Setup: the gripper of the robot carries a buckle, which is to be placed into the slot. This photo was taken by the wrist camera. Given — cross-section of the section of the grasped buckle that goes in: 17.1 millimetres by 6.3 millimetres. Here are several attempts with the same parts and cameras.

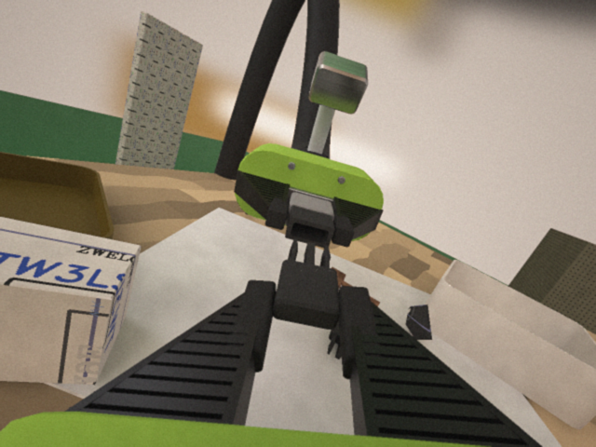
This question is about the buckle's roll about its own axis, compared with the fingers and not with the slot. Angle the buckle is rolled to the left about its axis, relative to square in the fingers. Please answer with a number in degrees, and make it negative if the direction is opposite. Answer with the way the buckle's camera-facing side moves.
-10
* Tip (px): x=309, y=248

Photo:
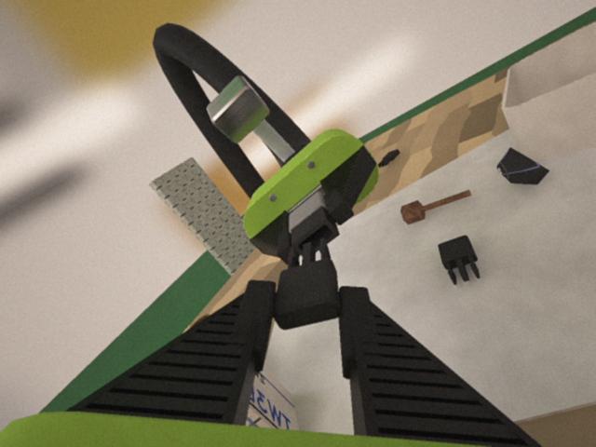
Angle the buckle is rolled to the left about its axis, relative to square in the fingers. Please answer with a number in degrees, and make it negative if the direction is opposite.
+23
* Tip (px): x=309, y=248

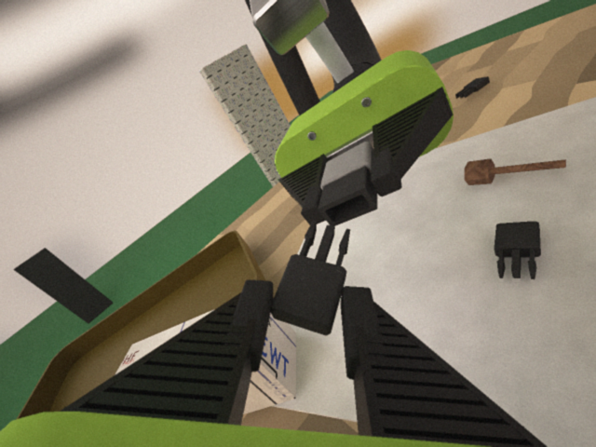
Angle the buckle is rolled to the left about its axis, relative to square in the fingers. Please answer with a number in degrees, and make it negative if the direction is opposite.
+3
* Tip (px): x=330, y=229

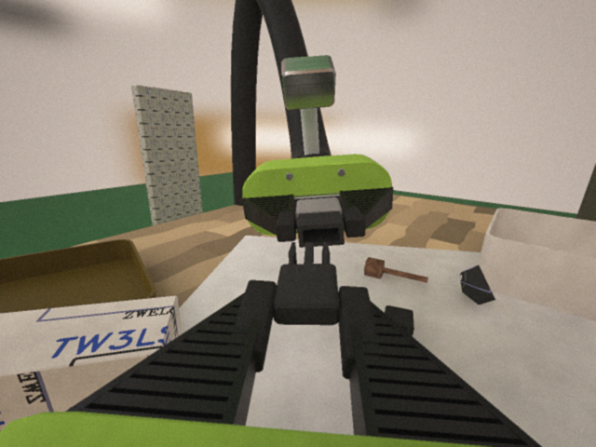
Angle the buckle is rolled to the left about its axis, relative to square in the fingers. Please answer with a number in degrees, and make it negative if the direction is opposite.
+5
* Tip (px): x=309, y=248

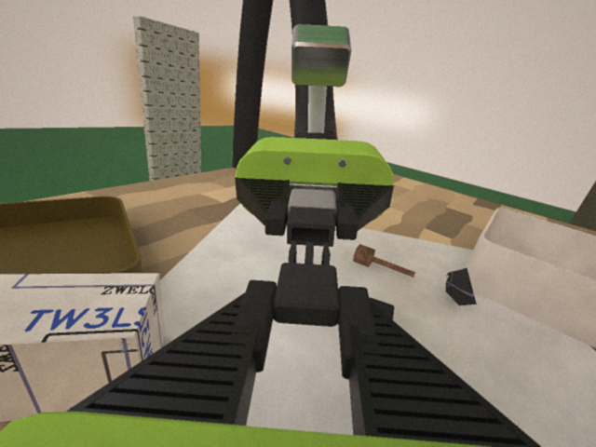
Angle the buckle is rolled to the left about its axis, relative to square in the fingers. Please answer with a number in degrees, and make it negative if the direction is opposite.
0
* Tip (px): x=309, y=248
